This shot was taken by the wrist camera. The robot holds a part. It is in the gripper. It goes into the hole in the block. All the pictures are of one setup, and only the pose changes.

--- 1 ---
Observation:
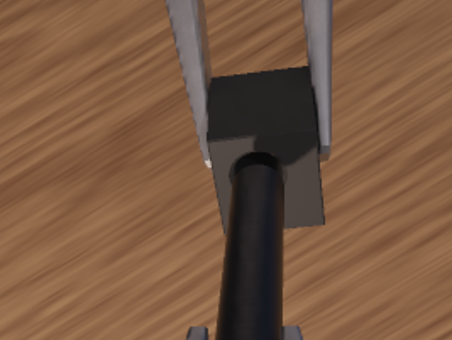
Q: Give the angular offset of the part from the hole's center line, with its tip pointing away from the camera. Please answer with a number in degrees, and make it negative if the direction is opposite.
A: 3
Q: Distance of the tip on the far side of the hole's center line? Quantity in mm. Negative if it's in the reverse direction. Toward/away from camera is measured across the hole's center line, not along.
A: -4.7
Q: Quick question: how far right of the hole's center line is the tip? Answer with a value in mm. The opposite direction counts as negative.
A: -0.1
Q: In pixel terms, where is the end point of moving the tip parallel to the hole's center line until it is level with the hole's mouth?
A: (257, 159)
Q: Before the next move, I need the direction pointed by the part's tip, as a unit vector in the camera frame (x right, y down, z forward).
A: [0.04, -0.60, 0.80]

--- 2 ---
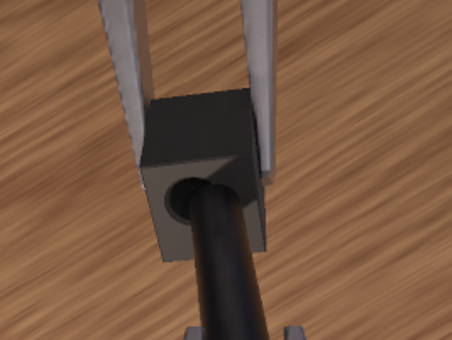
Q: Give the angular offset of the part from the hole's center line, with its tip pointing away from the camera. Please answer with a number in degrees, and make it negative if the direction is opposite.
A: 8
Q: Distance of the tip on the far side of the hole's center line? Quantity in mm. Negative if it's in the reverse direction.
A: -1.3
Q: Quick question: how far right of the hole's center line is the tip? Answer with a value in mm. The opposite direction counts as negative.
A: 5.1
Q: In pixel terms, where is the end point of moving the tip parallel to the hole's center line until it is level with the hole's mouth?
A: (215, 199)
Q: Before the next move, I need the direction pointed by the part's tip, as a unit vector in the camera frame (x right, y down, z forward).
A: [-0.10, -0.52, 0.85]

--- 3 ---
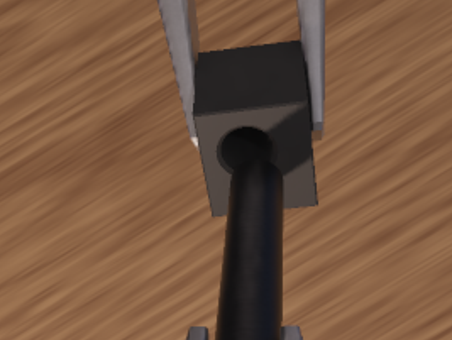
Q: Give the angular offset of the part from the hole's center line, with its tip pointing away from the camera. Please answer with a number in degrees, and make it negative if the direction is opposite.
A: 1
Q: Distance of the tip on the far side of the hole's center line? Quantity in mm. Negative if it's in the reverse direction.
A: 3.7
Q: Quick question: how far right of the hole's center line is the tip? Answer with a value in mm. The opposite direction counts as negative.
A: 2.2
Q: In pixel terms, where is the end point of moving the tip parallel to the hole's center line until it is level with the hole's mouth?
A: (256, 165)
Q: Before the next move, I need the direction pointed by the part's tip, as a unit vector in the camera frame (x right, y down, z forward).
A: [0.04, -0.62, 0.78]
